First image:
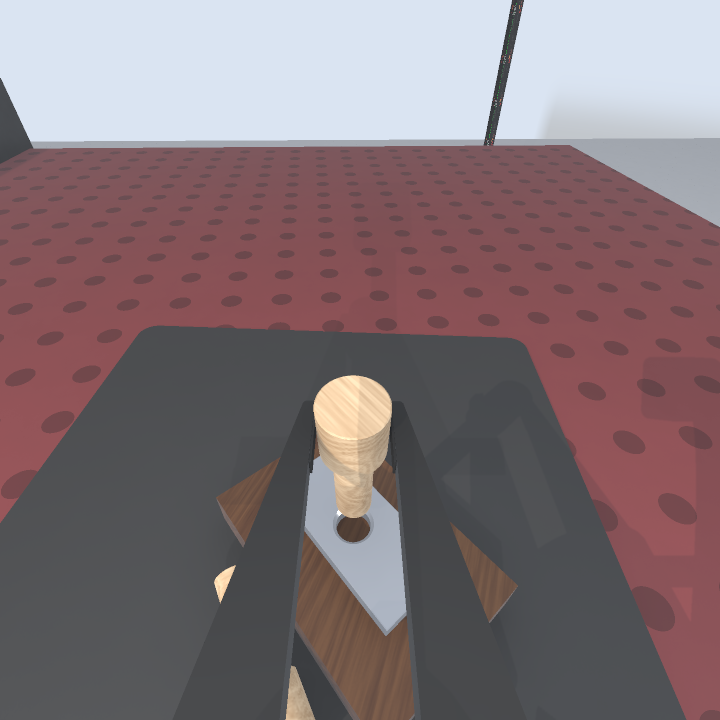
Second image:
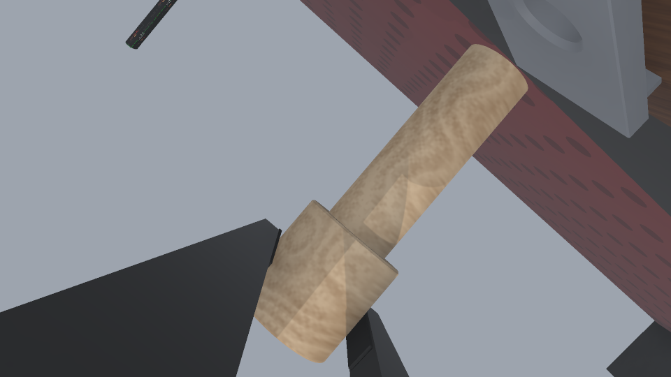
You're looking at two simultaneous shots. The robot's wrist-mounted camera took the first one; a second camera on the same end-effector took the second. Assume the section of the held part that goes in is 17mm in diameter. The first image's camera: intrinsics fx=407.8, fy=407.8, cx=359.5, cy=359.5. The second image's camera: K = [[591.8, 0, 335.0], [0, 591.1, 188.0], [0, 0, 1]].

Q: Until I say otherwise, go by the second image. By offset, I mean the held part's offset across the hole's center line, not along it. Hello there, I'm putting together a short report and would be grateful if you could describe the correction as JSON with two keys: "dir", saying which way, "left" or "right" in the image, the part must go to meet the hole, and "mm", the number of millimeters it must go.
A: {"dir": "right", "mm": 1}
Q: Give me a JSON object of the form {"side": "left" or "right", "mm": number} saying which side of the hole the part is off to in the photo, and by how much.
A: {"side": "left", "mm": 1}
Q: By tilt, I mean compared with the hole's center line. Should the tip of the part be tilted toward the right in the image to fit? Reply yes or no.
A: yes
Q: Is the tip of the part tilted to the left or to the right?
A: The tip is tilted to the left.
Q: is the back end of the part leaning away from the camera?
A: no
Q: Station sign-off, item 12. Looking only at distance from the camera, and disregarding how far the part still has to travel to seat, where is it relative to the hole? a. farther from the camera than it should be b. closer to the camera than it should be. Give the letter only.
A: a
